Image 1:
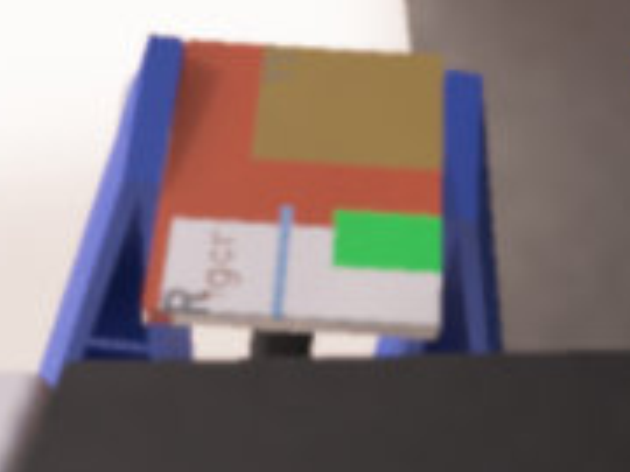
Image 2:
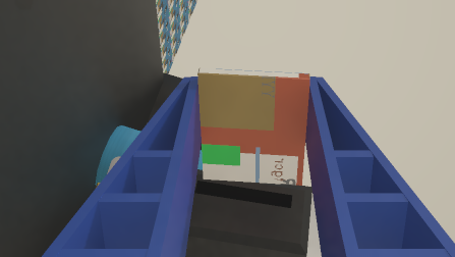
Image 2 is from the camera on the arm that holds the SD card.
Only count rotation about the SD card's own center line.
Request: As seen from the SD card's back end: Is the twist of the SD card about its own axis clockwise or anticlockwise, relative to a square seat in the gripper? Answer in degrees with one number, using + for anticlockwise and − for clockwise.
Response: -4
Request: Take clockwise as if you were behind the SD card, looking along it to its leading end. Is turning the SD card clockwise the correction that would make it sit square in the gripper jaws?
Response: no
